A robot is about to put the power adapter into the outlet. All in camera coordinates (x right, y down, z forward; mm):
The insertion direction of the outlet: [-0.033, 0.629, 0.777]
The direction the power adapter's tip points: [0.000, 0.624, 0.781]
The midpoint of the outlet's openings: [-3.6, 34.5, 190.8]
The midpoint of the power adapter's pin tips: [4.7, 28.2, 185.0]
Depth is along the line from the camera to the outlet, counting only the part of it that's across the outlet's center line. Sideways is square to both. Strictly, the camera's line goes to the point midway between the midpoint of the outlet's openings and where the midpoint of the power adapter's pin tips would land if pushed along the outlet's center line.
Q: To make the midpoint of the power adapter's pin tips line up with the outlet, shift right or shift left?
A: Left
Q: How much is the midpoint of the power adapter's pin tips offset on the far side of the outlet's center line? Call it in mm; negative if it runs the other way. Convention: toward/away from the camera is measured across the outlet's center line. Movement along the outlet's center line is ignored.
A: 2
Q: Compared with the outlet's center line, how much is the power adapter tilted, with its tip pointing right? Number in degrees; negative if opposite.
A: 2
